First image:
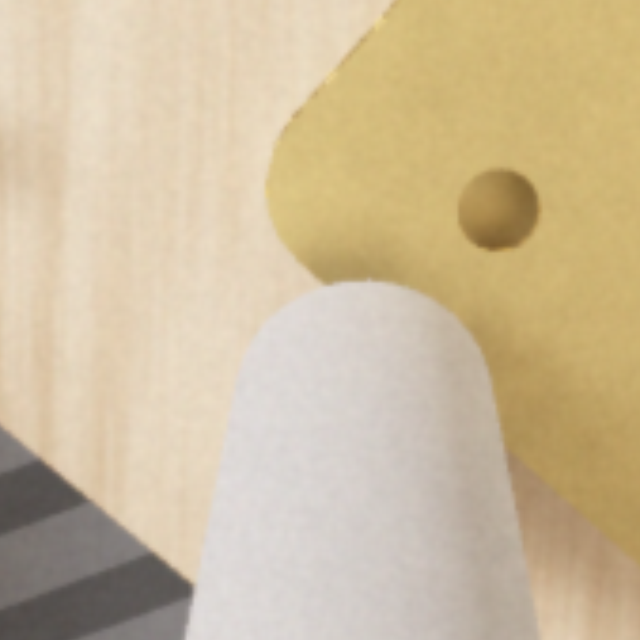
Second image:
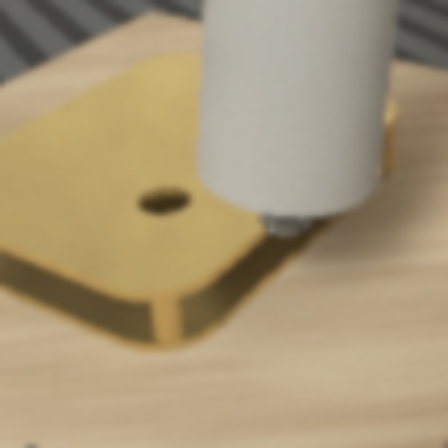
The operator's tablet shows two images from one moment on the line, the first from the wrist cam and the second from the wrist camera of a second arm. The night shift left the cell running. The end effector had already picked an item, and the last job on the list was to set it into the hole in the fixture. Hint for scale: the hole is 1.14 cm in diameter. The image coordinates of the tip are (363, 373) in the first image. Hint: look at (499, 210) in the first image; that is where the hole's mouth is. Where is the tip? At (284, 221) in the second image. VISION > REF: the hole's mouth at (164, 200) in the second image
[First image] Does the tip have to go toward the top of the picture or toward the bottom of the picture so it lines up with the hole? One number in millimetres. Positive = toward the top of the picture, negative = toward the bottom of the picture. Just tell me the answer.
21.7
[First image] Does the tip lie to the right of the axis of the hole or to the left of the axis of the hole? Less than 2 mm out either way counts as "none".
Left
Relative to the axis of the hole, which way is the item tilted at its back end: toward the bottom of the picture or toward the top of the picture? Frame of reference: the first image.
Down
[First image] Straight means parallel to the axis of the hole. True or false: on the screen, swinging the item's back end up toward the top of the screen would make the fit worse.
False
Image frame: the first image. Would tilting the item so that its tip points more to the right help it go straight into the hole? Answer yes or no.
no
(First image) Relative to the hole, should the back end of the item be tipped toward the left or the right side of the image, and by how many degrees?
Toward the right side, 2 degrees
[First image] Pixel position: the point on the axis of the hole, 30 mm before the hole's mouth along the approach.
(532, 249)
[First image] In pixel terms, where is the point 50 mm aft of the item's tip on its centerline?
(363, 544)
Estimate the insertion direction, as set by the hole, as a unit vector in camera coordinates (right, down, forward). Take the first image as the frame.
[-0.03, -0.22, 0.98]
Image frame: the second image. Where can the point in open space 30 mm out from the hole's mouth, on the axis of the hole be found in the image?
(149, 64)
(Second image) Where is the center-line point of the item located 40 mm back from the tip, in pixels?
(299, 21)
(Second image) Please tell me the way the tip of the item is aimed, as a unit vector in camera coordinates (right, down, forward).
[-0.08, 0.87, 0.48]
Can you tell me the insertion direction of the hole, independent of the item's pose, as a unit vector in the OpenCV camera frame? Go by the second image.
[0.02, 0.88, 0.47]
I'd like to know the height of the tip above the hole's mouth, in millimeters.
3.2 mm
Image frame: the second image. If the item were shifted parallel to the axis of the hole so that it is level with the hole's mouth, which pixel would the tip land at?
(285, 235)
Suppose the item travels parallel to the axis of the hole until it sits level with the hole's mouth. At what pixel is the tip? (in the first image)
(362, 367)
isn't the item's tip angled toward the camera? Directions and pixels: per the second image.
no
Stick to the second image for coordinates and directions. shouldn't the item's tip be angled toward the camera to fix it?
yes
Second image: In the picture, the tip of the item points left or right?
left
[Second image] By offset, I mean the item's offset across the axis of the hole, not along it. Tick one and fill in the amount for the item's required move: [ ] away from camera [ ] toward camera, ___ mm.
Away from camera, 16.8 mm
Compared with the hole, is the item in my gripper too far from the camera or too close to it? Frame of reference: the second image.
It's too close to the camera.
